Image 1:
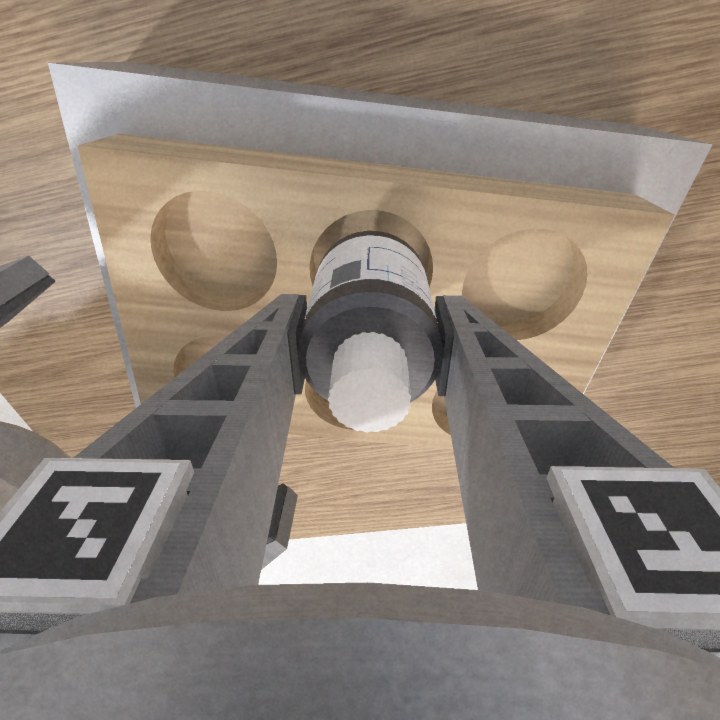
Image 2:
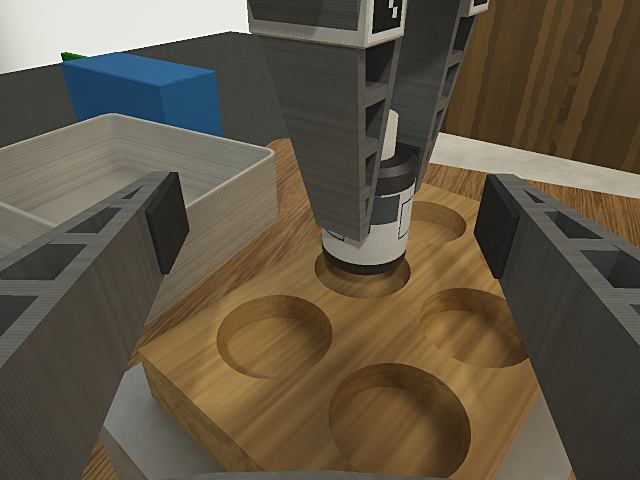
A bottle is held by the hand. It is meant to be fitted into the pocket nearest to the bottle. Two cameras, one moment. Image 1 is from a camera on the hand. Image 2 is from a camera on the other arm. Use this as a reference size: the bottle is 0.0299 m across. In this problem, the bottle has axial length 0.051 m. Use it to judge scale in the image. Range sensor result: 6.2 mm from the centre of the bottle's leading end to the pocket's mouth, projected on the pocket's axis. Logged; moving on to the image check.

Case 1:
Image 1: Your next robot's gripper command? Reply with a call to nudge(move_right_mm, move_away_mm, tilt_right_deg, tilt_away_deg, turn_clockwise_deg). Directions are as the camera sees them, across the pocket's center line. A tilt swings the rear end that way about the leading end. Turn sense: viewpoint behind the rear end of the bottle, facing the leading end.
nudge(0.0, 0.0, 0, 0, 0)
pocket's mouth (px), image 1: (371, 272)
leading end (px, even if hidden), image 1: (370, 281)
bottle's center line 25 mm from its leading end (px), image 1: (370, 327)
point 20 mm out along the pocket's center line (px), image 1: (370, 304)
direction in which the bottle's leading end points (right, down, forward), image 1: [0.03, -0.57, 0.82]
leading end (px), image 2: (363, 253)
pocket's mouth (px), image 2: (362, 267)
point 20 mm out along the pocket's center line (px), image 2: (365, 220)
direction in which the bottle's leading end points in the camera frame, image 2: [-0.01, 0.83, 0.55]
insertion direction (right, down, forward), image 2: [-0.01, 0.83, 0.55]
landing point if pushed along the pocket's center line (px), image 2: (362, 267)
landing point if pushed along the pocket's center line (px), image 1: (371, 272)
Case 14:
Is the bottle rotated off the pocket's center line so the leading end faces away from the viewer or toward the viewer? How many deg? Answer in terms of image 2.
0°
